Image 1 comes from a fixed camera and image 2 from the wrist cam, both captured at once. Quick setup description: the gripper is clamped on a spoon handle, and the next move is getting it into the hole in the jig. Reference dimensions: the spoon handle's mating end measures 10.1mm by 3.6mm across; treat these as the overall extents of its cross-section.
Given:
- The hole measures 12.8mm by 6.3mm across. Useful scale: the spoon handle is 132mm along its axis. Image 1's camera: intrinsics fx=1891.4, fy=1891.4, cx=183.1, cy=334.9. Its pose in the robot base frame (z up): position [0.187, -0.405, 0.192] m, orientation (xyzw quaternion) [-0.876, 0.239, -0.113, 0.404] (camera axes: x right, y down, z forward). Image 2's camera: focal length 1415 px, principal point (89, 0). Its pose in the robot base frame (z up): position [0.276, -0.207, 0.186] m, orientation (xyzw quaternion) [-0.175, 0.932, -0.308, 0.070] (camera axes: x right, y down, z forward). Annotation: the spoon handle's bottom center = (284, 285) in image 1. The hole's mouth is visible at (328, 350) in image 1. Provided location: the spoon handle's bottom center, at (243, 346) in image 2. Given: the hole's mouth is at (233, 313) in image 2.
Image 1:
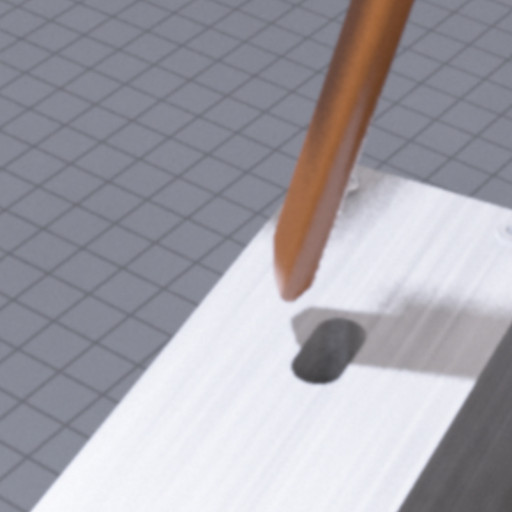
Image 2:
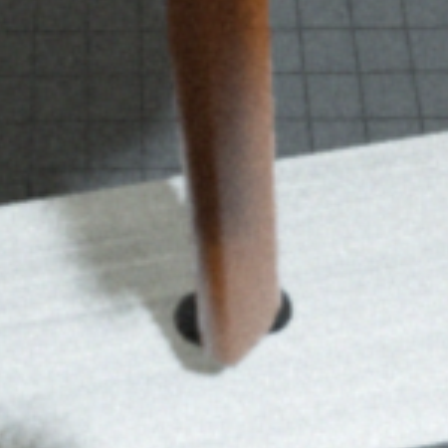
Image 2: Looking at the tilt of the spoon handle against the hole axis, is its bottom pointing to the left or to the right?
Right
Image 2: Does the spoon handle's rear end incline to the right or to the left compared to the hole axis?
Left
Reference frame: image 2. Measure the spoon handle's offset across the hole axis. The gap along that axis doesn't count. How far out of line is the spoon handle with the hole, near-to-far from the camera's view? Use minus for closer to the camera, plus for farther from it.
-6 mm
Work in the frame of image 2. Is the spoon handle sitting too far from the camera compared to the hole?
No
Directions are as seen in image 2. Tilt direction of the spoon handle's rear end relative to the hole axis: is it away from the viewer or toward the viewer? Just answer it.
Away
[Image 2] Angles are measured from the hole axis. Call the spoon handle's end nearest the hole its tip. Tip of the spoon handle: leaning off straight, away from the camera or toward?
Toward
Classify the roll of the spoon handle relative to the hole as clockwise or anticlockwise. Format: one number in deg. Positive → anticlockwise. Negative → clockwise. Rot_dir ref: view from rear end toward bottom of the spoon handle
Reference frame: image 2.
37
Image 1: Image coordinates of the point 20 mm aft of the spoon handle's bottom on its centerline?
(330, 151)
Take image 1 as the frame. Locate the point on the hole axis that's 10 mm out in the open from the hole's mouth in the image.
(333, 284)
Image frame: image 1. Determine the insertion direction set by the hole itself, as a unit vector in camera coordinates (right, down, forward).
[-0.01, 0.76, 0.65]
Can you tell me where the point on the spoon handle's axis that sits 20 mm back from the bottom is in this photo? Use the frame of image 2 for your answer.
(233, 217)
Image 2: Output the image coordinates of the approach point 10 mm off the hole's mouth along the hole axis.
(239, 270)
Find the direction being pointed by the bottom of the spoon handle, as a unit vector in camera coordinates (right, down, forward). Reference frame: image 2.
[0.11, 0.74, 0.66]
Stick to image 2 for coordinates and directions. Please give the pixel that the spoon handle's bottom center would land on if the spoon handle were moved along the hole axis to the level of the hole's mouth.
(238, 372)
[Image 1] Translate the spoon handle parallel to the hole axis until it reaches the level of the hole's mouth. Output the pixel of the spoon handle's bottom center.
(282, 329)
